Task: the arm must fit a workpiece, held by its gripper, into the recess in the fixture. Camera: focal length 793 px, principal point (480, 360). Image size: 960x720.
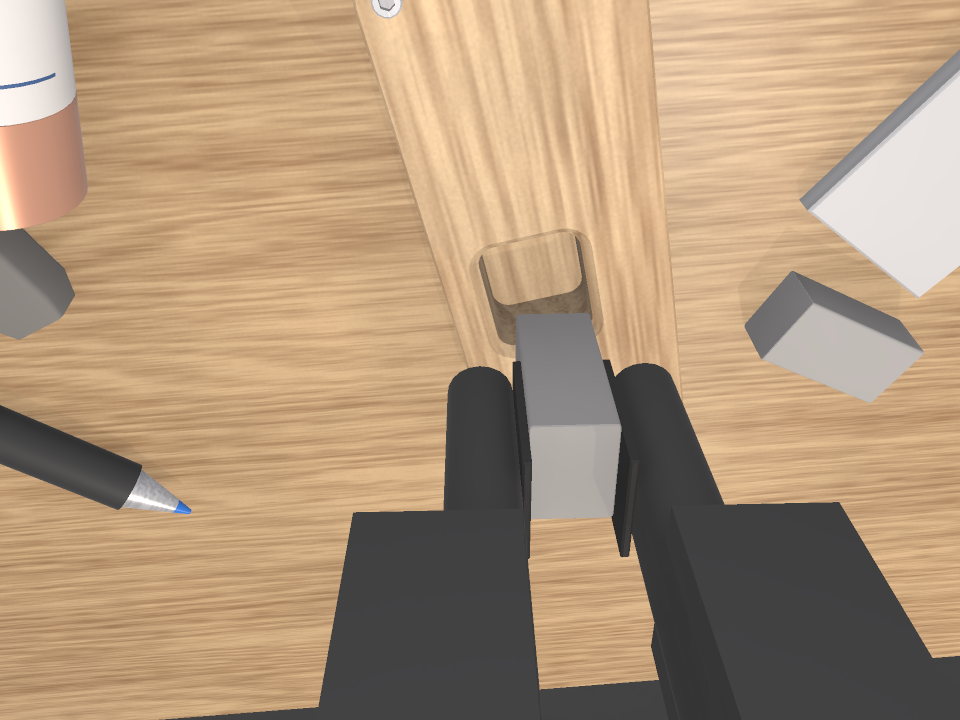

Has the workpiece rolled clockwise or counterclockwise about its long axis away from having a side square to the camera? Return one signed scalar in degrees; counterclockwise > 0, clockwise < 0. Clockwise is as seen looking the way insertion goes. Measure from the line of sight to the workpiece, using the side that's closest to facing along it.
-11
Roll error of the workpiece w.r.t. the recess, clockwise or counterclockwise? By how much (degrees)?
Clockwise, 12 degrees
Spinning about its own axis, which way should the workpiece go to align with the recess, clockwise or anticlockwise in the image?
It should go anticlockwise.
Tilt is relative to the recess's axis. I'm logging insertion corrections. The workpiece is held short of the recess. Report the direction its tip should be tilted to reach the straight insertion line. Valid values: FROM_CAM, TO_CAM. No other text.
TO_CAM
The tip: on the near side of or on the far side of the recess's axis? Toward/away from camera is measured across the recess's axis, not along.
Far side
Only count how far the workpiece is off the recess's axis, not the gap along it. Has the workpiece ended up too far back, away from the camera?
Yes
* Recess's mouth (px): (538, 297)
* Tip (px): (551, 355)
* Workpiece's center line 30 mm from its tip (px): (567, 447)
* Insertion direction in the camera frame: [-0.05, -0.64, 0.77]
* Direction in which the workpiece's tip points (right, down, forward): [-0.01, -0.52, 0.86]
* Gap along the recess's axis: 10.1 mm
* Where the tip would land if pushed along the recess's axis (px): (545, 325)
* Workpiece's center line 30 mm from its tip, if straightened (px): (573, 466)
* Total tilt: 9 degrees
